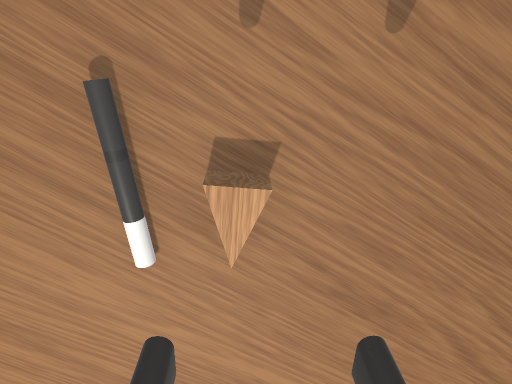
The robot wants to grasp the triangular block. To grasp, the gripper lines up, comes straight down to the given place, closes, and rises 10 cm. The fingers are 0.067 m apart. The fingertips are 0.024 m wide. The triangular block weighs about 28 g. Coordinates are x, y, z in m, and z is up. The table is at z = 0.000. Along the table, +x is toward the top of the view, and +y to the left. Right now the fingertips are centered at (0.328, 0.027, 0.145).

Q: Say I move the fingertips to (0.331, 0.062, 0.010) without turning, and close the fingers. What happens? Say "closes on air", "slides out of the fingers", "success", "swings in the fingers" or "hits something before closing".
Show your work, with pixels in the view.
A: Open fingertips: (161, 203) and (252, 204)
Their height above the table: 0.010 m
Way in: a finger hits the triangular block at (264, 201).
Answer: hits something before closing

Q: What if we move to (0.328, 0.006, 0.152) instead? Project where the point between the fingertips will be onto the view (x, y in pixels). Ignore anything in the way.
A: (323, 373)

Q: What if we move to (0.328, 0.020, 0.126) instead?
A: (278, 320)

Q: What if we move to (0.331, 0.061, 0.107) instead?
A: (188, 288)
